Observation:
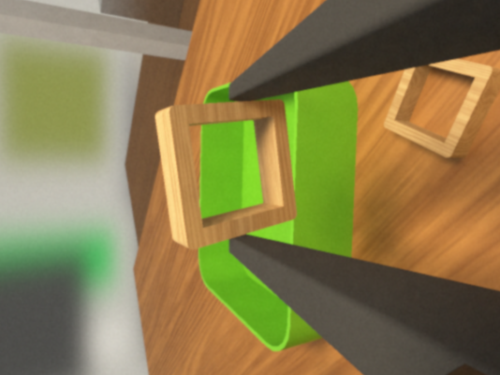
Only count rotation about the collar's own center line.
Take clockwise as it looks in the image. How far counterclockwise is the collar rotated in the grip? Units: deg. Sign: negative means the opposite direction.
8

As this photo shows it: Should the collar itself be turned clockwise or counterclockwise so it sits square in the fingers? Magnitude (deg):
clockwise, 8°

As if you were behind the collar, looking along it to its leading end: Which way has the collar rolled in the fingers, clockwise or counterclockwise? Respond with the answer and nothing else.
counterclockwise
